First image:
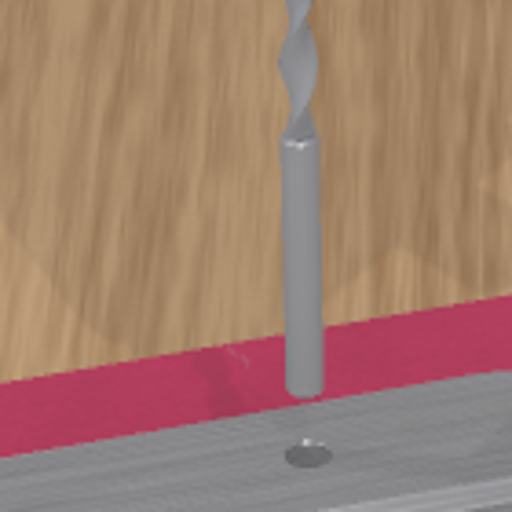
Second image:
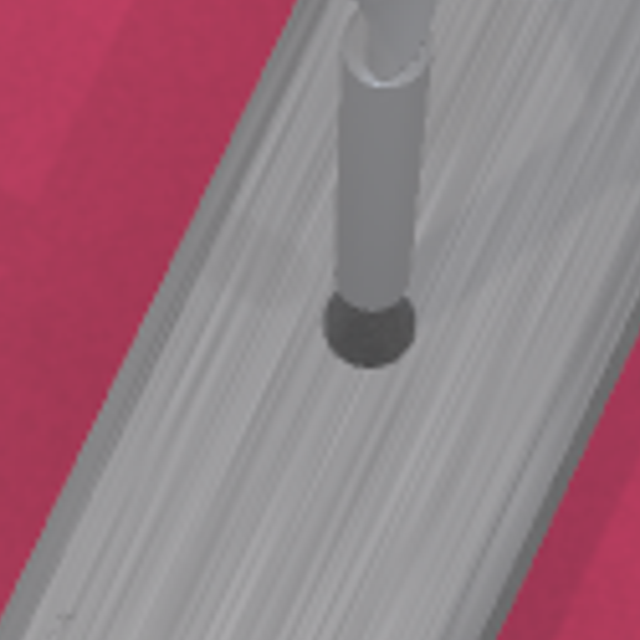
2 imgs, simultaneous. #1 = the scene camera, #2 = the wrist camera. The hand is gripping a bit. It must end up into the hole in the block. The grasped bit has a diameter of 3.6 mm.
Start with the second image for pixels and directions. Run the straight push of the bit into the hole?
Yes. It's lined up and straight, so guide it straight in.
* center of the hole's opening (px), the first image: (308, 454)
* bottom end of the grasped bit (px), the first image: (305, 390)
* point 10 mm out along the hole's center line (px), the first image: (306, 364)
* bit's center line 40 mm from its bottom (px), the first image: (296, 11)
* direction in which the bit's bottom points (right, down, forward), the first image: [-0.03, 0.77, 0.64]
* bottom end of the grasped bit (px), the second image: (372, 276)
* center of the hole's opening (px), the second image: (369, 322)
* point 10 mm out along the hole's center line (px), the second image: (373, 250)
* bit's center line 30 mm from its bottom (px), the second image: (389, 13)
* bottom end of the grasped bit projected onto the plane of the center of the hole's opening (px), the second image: (369, 327)
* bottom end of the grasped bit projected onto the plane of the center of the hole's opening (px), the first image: (306, 455)

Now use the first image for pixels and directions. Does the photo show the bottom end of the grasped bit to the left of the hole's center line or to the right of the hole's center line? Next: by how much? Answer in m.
left, 0.0002 m
